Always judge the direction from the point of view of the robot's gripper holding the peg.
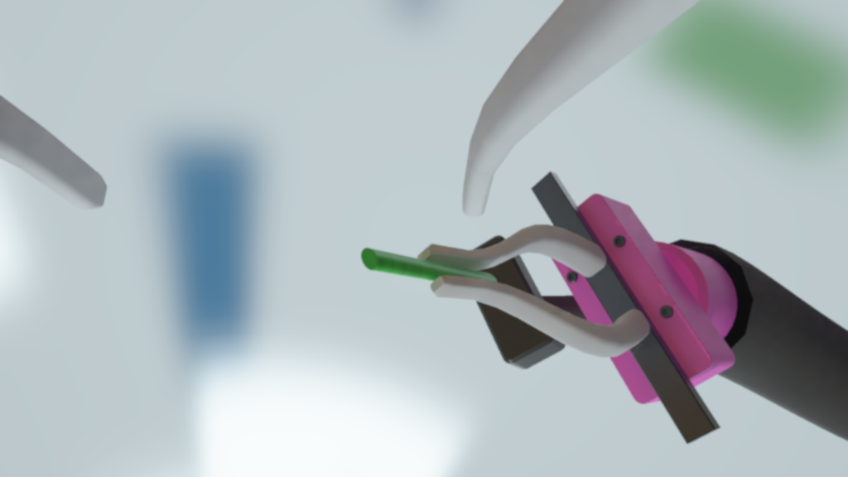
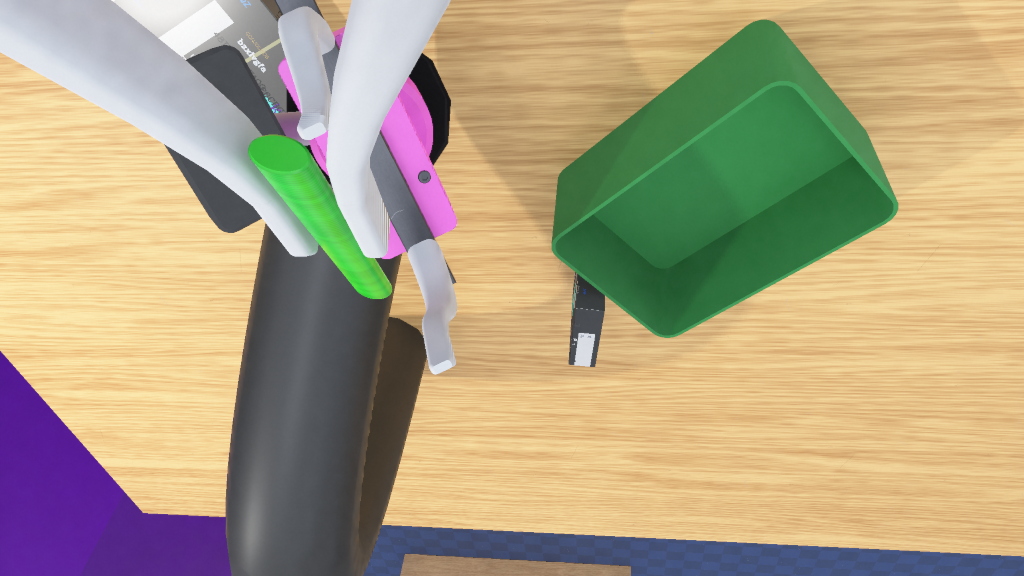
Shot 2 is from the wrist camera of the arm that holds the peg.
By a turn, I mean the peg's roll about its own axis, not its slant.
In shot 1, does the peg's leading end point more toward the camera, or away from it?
toward
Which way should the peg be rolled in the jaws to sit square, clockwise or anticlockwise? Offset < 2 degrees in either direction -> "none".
anticlockwise
